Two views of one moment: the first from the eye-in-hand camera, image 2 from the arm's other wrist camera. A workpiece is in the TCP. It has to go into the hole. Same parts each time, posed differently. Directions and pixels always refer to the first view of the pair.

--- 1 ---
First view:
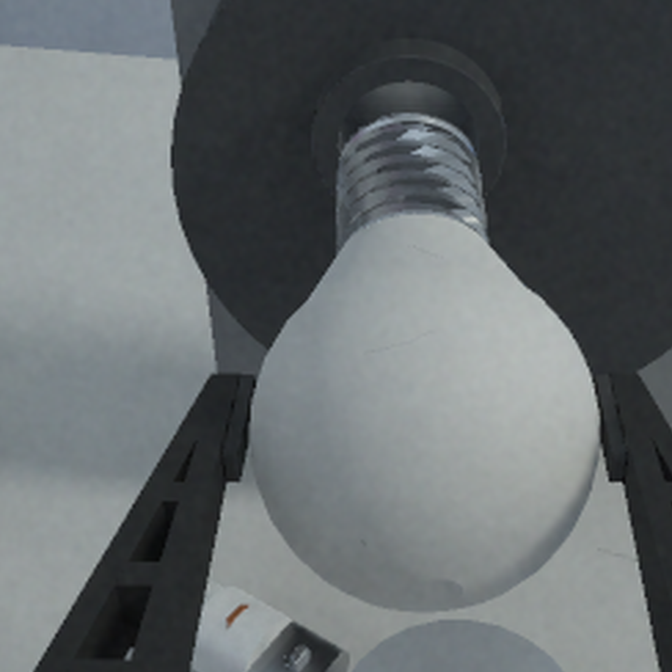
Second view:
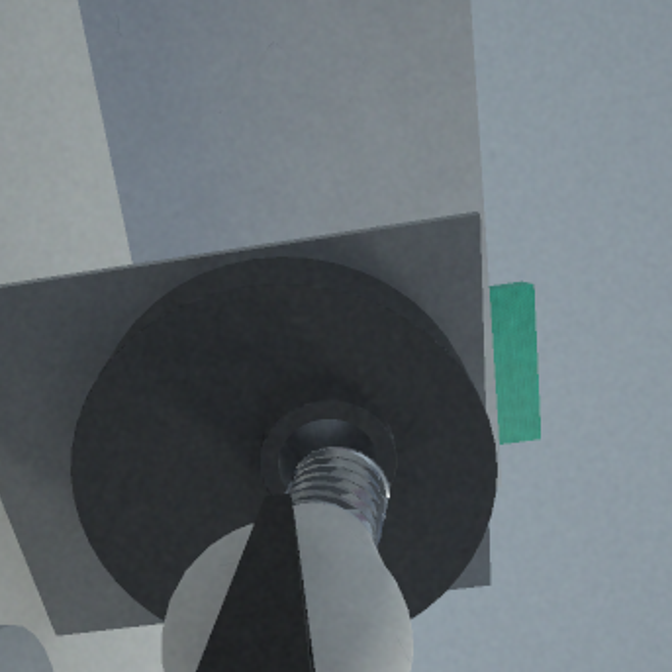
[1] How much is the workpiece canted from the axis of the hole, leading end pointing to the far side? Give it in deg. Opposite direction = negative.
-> -14
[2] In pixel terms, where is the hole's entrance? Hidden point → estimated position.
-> [408, 146]
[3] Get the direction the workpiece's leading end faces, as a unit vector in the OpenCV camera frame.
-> [-0.06, -0.70, 0.71]

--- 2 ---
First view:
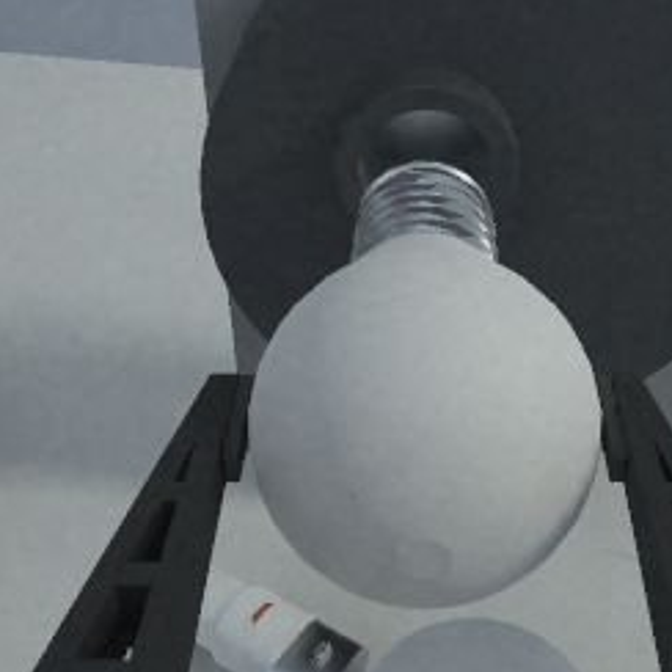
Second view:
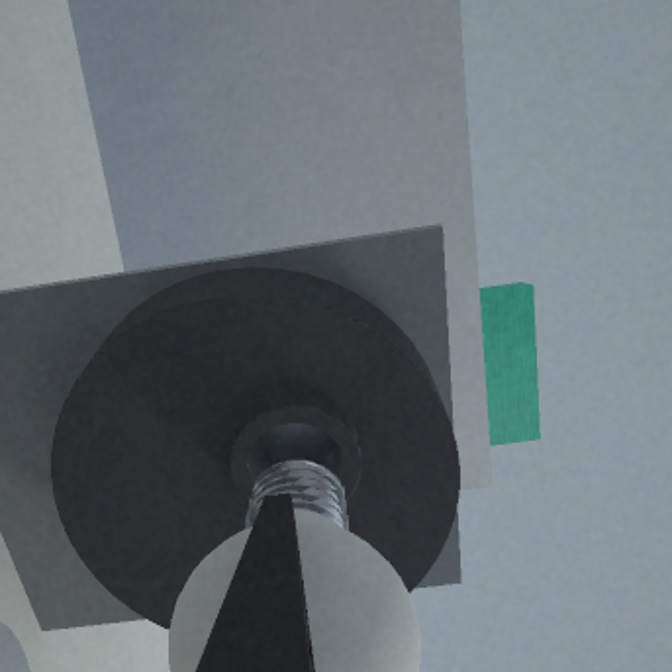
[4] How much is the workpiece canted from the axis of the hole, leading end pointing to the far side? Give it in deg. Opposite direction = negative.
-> 0
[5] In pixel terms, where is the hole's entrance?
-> [426, 170]
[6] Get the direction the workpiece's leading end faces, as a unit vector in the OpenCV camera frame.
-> [0.00, -0.50, 0.86]

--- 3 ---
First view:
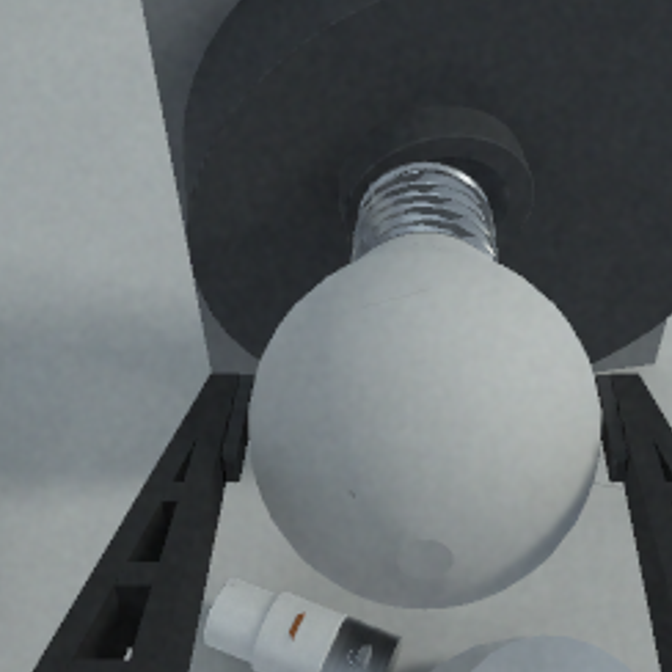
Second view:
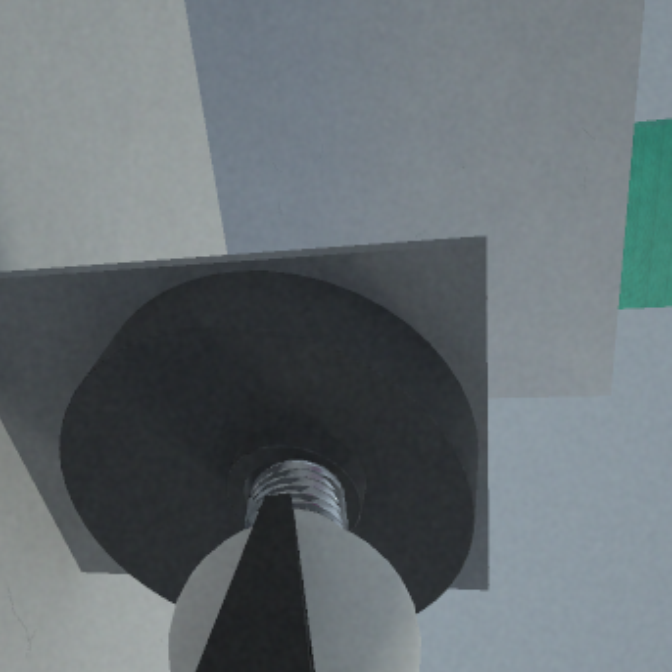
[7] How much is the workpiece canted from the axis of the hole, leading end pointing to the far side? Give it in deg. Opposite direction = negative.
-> +16
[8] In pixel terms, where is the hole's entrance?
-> [440, 210]
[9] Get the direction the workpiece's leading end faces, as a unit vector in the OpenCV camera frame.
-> [0.00, -0.50, 0.87]
